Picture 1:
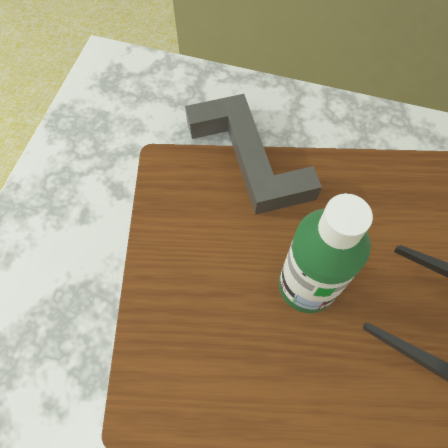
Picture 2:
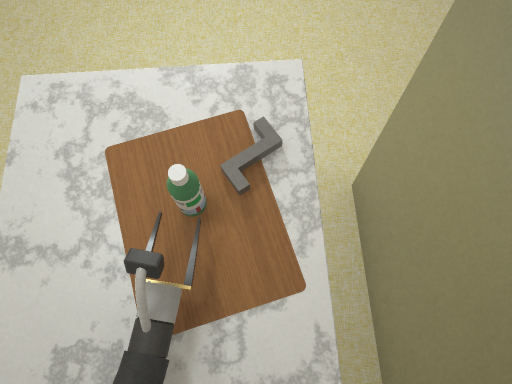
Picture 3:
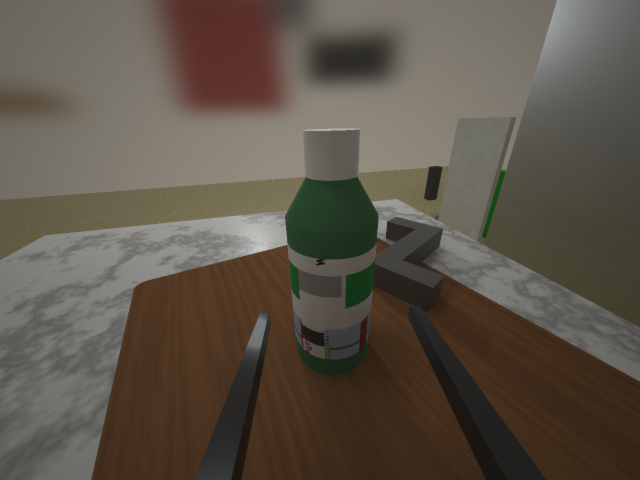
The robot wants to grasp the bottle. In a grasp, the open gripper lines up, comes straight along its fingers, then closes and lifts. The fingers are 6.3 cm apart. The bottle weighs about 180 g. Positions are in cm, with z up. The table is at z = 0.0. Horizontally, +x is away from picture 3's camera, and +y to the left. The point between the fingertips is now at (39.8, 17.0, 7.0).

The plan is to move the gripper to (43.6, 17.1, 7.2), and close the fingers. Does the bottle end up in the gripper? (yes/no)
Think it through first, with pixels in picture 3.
Open fingertips: (280, 267) and (386, 263)
Their height above the table: 7.2 cm
Way in: clear.
The fingers overlap it by 1.9 cm from their tips.
Width at the pads: 4.9 cm
Once gripped, the pads press on it about 15° from head-on.
Weight: about 180 g
Center of mass: (331, 273)
The pads can hold that.
Answer: yes

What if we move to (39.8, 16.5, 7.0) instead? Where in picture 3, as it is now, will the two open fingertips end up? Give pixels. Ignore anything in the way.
(280, 316) and (419, 310)

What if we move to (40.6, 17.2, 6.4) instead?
(268, 314) and (396, 309)
